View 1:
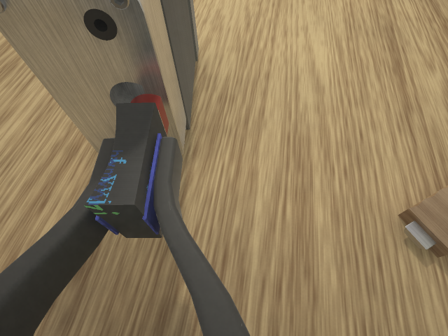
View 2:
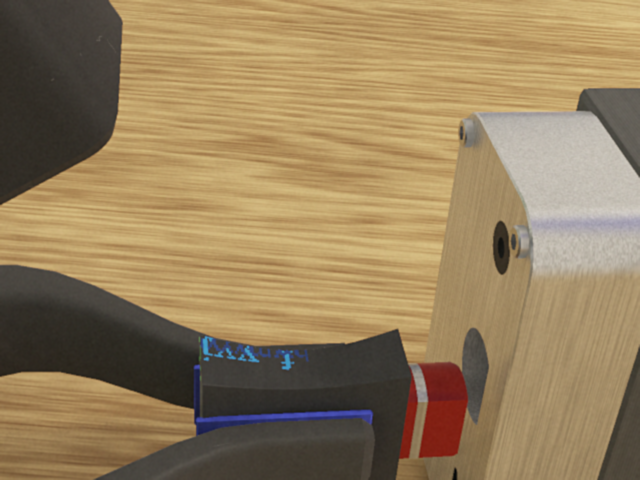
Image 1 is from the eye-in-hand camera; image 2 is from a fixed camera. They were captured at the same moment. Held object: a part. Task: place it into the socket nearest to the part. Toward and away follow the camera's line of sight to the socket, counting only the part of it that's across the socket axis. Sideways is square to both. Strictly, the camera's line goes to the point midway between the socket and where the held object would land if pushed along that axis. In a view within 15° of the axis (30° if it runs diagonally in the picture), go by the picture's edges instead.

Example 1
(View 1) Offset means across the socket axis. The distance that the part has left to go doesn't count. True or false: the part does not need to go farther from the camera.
False
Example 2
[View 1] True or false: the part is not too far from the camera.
True
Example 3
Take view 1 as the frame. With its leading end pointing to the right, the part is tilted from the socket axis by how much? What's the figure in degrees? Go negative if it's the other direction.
0
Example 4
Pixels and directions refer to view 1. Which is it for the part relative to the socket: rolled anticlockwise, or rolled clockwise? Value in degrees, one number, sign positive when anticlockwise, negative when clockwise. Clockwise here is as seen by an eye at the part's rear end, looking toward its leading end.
0
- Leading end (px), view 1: x=153, y=109
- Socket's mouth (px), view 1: x=134, y=100
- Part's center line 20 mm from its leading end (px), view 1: x=144, y=152
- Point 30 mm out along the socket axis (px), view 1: x=117, y=164
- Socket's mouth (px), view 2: x=475, y=376
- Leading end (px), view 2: x=456, y=409
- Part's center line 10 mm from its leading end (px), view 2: x=401, y=411
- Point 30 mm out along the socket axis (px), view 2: x=315, y=383
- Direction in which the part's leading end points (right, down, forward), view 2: [0.99, -0.02, 0.14]
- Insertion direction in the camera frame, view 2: [0.99, -0.03, 0.14]
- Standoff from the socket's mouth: 5.7 mm
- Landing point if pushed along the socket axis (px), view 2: x=487, y=407
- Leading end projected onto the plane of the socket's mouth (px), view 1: x=155, y=99
